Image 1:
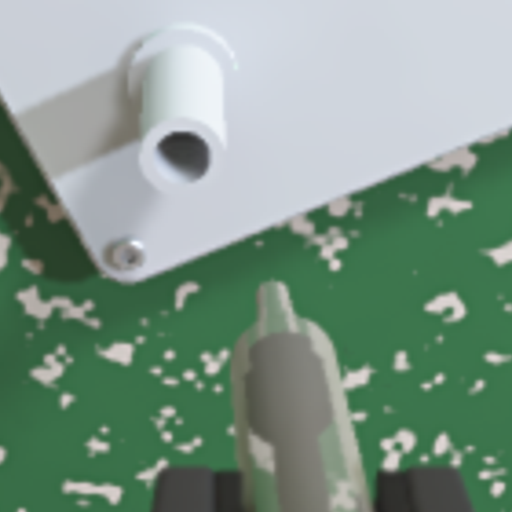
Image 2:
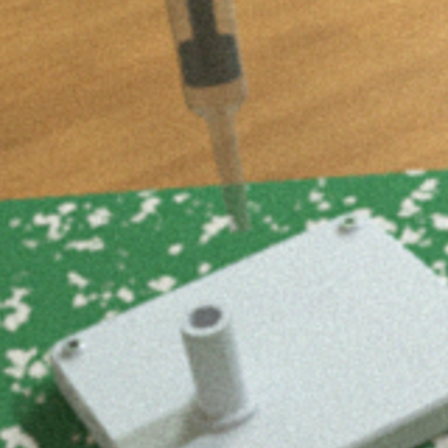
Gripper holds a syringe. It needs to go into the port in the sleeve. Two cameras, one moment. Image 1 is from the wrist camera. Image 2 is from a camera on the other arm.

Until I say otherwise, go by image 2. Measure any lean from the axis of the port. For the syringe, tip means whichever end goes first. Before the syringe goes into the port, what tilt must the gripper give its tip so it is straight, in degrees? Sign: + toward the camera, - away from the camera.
-14.0°
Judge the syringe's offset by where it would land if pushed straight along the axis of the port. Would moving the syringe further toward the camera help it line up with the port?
No
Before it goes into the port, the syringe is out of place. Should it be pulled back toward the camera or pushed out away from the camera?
Pushed out
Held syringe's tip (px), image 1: [272, 295]
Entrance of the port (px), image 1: [182, 157]
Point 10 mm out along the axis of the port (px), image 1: [181, 199]
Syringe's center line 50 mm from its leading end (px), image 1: [301, 483]
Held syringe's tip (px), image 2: [240, 228]
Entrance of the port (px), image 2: [204, 317]
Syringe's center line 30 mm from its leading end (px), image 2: [208, 50]
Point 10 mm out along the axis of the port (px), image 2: [194, 273]
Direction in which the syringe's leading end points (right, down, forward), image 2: [0.13, 0.85, 0.51]
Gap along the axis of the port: 21.6 mm
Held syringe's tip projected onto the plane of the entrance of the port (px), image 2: [260, 327]
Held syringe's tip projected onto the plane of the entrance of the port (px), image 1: [265, 199]
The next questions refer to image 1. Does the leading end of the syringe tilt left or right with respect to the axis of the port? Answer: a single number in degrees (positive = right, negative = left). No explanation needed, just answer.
-0.8
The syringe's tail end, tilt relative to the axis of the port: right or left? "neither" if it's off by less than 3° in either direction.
neither
